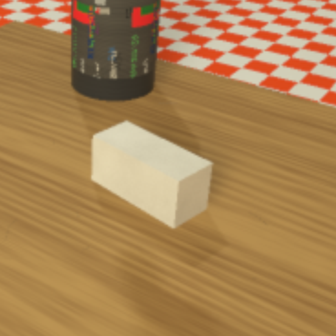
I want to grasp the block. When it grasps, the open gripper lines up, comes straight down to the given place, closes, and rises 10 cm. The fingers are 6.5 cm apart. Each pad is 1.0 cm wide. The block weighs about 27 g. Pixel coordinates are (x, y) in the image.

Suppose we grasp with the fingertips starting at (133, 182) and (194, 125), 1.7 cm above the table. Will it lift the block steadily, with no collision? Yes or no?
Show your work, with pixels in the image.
Way in: clear.
The fingers overlap it by 0.8 cm from their tips.
Width at the pads: 2.3 cm
Once gripped, the pads press on it about 5° from head-on.
Weight: about 27 g
Center of mass: (148, 171), 0.2 cm horizontally from the middle of where it's gripped
The pads can hold that.
Answer: Yes
